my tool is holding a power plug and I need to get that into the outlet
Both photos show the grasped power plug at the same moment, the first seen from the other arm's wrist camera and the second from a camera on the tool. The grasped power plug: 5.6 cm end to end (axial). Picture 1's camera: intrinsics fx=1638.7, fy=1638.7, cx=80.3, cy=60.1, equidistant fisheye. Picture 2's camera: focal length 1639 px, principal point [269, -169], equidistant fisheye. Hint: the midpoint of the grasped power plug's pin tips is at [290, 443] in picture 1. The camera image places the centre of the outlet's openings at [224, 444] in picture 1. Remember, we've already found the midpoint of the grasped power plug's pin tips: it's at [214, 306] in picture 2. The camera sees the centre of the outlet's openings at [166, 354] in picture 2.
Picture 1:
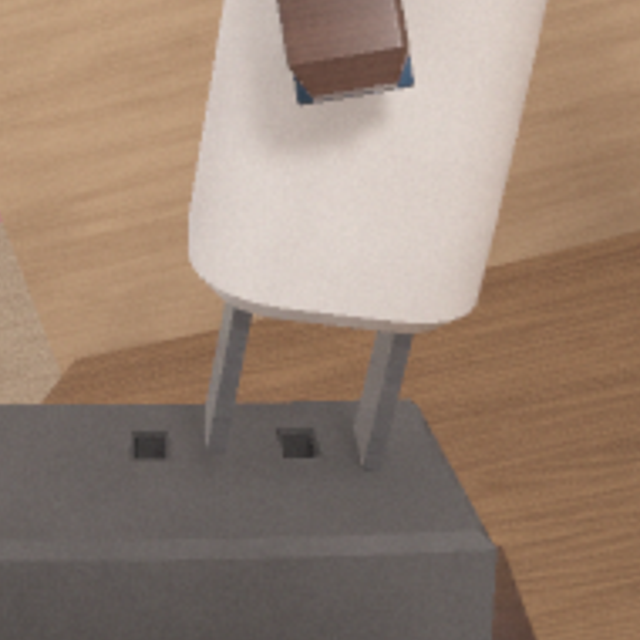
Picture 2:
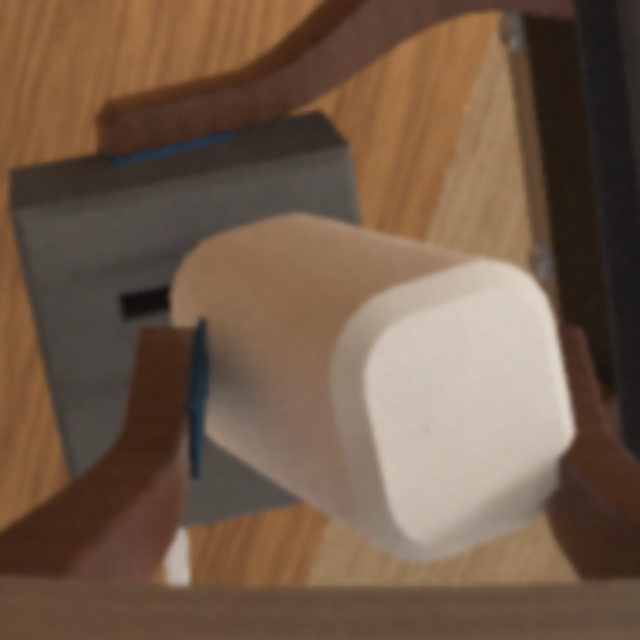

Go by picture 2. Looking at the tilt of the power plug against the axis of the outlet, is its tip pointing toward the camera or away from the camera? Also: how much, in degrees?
away, 8°
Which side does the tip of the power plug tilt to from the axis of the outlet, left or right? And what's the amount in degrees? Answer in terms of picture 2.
left, 15°
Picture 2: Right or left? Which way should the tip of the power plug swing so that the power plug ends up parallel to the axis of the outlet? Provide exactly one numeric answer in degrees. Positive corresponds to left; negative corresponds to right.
-15
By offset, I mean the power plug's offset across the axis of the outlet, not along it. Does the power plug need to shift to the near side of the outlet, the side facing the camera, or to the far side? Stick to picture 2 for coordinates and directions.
far
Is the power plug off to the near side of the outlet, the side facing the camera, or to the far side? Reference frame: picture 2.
near
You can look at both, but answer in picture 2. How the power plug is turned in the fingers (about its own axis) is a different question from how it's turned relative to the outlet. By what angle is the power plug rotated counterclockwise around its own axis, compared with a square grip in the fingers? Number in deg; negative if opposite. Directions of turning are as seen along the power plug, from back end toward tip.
13
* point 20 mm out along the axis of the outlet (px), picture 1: [224, 214]
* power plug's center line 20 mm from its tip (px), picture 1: [337, 224]
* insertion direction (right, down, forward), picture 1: [0.02, 1.00, 0.08]
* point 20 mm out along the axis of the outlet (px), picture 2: [189, 434]
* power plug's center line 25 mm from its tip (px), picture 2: [307, 348]
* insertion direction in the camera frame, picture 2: [-0.16, -0.08, 0.98]
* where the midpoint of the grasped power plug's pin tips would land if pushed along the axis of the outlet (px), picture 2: [212, 300]
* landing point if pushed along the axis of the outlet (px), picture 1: [290, 464]
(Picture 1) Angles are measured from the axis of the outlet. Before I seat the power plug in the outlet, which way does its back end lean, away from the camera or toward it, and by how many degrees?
Toward the camera, by 14 degrees.
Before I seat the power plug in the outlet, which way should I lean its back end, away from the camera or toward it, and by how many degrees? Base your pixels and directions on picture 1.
Away from the camera, by 14 degrees.
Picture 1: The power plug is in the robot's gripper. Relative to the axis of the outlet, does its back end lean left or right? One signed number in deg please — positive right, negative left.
10
